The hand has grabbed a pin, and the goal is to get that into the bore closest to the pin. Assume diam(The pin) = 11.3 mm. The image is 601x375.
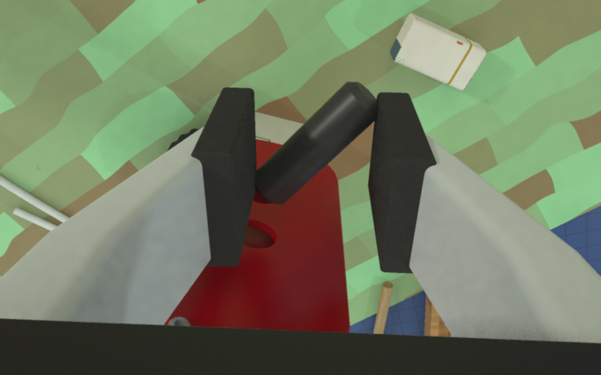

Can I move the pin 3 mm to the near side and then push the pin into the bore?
No. Swing the pin's tail end 28° left, pivoting on its tip. Then make that move, and slide it straight in.
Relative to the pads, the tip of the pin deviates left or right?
left
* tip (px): [265, 191]
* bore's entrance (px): [254, 233]
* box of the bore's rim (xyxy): [232, 219, 276, 248]
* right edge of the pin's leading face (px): [276, 200]
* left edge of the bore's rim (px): [232, 227]
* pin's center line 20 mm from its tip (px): [318, 141]
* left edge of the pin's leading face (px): [254, 182]
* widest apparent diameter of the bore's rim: 45 px
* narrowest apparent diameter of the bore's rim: 27 px
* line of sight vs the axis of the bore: 53°
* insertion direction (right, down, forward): [-0.26, 0.82, 0.51]
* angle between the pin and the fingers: 91°
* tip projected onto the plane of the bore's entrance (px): [256, 227]
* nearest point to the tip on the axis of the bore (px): [264, 197]
